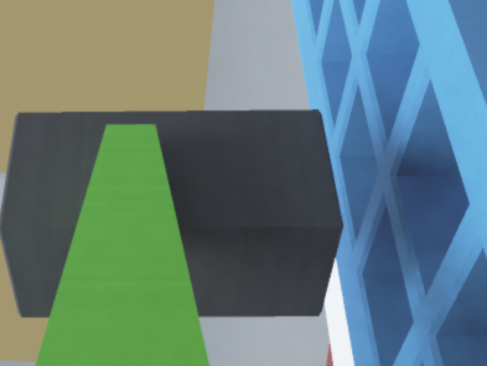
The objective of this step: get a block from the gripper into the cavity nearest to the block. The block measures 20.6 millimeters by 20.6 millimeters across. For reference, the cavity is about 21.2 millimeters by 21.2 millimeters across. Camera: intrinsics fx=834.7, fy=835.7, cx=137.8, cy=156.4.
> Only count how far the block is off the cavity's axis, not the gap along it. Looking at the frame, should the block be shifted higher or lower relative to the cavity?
Higher
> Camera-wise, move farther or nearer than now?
Nearer
